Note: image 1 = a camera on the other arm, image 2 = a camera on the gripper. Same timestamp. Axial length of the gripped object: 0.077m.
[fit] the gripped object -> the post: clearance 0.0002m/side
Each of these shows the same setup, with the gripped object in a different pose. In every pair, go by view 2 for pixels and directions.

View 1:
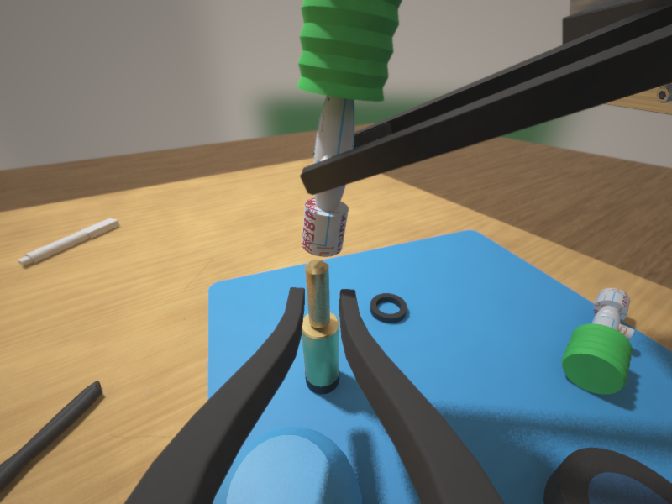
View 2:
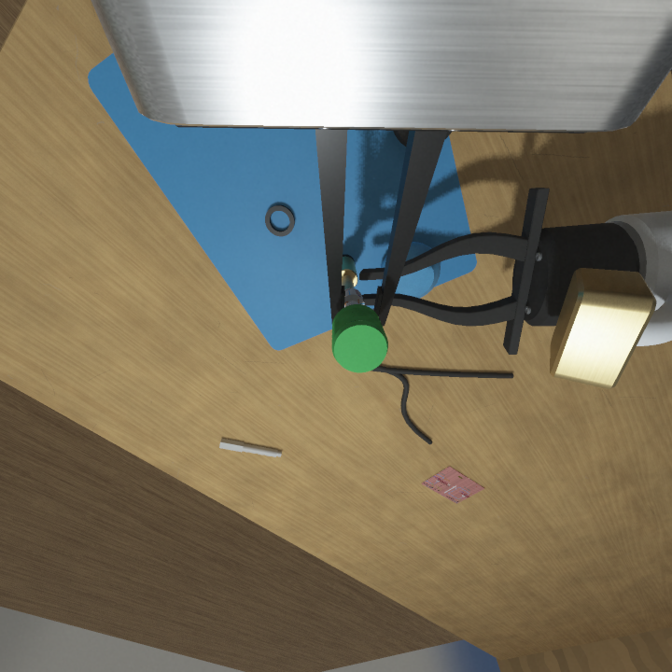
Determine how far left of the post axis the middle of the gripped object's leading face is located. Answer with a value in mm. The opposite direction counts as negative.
-1.3

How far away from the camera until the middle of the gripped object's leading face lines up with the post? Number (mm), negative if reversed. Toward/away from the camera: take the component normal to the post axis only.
2.4

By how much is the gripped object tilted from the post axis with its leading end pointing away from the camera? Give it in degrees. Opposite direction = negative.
7.9

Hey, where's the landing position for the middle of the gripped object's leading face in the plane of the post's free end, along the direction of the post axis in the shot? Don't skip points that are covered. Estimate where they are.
(350, 293)

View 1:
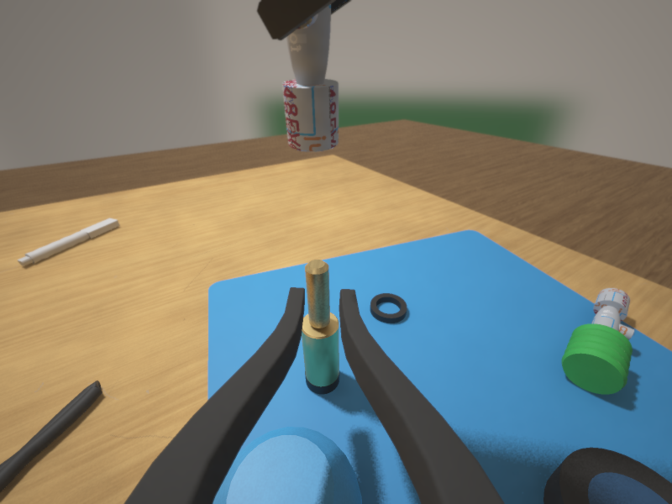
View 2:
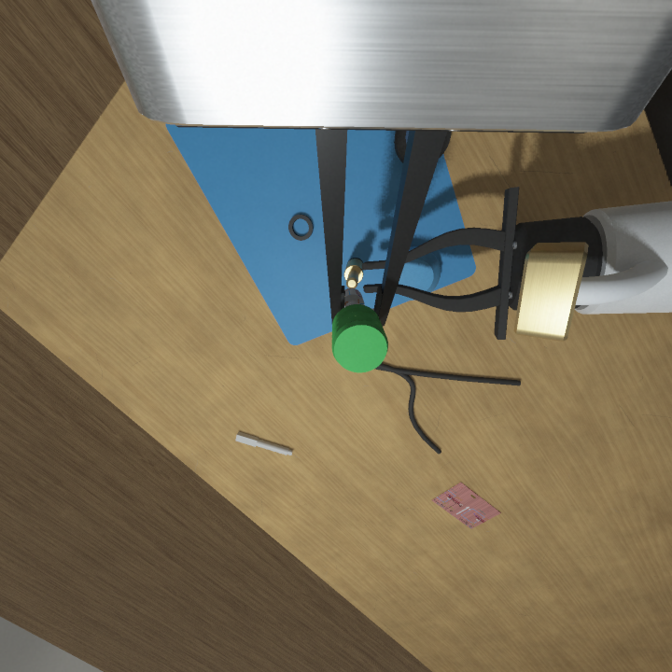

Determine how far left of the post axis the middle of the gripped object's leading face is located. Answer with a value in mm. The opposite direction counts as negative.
-1.5

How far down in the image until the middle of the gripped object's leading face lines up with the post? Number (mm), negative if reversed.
1.2

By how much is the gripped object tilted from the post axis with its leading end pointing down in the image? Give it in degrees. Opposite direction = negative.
0.7

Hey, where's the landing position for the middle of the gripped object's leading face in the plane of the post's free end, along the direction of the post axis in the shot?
(353, 282)
